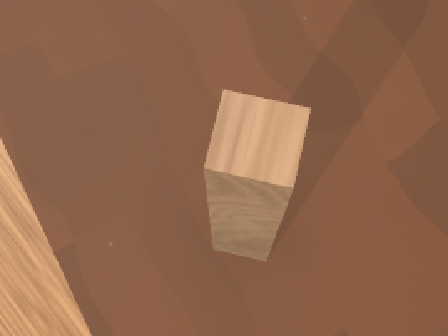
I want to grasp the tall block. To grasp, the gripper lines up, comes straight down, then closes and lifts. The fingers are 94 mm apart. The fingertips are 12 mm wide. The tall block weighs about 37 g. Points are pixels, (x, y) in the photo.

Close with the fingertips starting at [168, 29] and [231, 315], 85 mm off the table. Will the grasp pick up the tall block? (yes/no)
no
